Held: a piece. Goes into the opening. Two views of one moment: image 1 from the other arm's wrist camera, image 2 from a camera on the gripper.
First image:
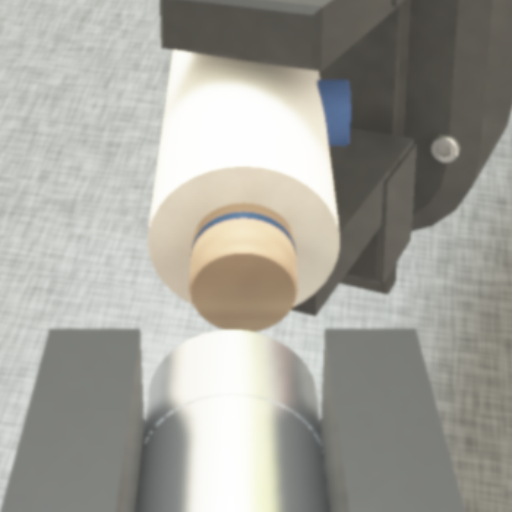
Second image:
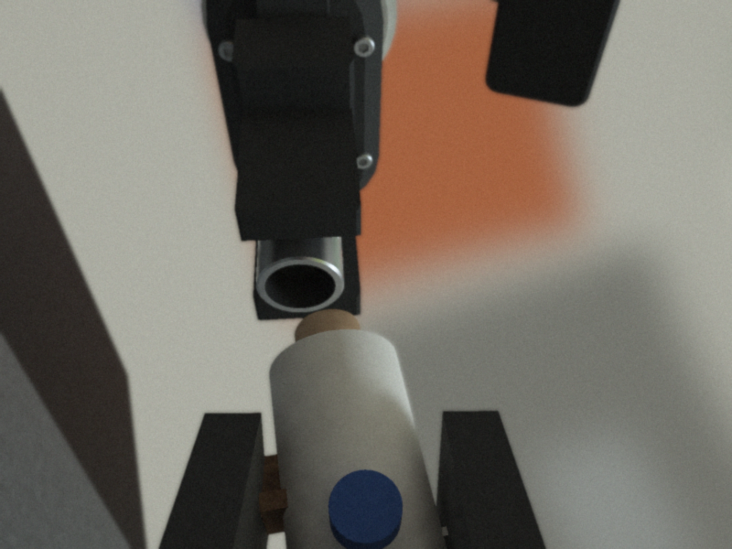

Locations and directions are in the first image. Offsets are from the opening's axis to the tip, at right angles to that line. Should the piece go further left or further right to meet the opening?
left
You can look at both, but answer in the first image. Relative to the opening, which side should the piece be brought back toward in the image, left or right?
Left
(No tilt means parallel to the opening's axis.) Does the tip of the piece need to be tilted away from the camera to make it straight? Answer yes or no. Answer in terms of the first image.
no
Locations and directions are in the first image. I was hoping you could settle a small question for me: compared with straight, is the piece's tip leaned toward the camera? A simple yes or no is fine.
No
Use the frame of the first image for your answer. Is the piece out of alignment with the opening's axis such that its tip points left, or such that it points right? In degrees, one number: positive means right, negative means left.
-1
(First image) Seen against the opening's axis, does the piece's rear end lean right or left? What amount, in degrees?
right, 1 degree
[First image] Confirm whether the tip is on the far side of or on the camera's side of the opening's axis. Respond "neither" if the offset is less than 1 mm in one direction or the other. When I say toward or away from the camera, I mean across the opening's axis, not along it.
camera's side
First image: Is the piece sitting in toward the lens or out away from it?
in
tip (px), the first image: (243, 293)
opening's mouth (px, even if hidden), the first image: (232, 397)
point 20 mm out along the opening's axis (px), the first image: (232, 282)
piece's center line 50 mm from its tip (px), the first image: (244, 72)
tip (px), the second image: (326, 328)
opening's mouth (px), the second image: (300, 287)
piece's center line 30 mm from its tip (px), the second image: (355, 487)
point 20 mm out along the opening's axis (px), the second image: (301, 377)
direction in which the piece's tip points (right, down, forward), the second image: [-0.18, -0.75, 0.64]
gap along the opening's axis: 11.0 mm
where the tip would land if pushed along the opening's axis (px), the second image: (324, 282)
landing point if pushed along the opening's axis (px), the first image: (244, 358)
